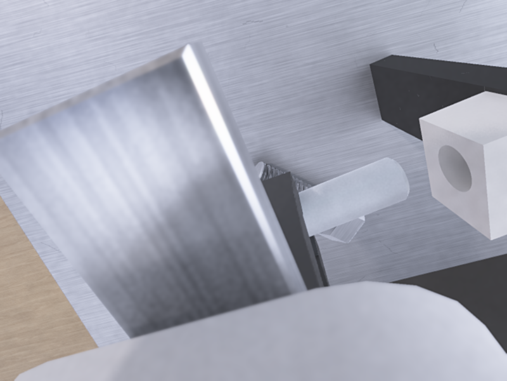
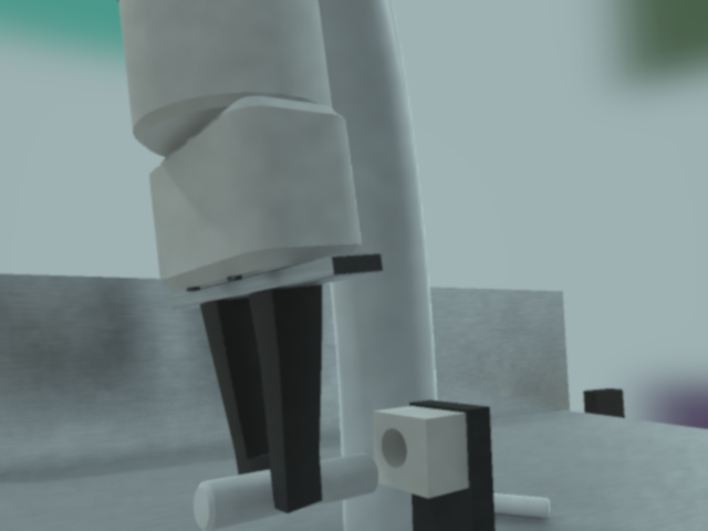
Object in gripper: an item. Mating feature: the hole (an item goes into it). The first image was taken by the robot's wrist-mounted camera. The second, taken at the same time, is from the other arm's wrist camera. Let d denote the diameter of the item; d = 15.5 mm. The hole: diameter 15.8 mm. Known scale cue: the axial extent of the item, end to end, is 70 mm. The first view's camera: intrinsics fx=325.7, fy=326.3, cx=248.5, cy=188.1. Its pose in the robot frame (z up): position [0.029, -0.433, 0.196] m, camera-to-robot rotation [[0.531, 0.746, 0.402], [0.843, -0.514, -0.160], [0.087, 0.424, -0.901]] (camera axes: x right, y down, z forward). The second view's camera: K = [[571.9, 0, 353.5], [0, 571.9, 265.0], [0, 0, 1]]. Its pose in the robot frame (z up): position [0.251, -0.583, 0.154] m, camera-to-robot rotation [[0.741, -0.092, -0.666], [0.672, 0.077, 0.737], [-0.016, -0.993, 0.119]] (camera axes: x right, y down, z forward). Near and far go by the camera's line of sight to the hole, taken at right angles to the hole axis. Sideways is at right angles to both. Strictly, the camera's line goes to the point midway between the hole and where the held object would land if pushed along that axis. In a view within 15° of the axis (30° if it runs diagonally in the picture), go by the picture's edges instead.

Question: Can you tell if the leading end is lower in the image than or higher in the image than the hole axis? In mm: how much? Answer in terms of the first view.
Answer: Higher, 3.9 mm

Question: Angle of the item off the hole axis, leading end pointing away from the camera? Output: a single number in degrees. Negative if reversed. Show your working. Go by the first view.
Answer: If it were straight, the item would be seen about 71° from end-on
It's seen about 71° from end-on
Its back end leans 71 - 71 = 0°
Answer: 0

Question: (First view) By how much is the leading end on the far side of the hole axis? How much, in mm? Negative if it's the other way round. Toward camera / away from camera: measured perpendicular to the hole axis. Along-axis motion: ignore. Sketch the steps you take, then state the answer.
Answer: The first view: leading end at [399, 176], hole at [454, 168]
The second view: leading end at [368, 472], hole at [393, 447]
Let g be the gap along the axis, d the offset away from the first view's camera, and s the offset downward in the first view
s ≈ -3.9 mm
In the first view it looks 15.3 mm out along the axis: 0.9 g + 0.44 d + 0.01 s = 15.3
In the second view it looks 7.5 mm across the axis (down is positive): 0.94 d - 0.33 s = 7.5
Solving: g = 13.8 mm, d = 6.6 mm
Answer: 6.6
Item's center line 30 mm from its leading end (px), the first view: [315, 209]
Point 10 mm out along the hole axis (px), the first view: [423, 180]
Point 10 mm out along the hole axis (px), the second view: [375, 451]
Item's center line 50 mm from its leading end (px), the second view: [255, 496]
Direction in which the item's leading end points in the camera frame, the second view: [0.79, 0.06, 0.61]
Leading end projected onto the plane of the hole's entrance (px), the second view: [394, 467]
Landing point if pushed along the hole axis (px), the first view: [439, 161]
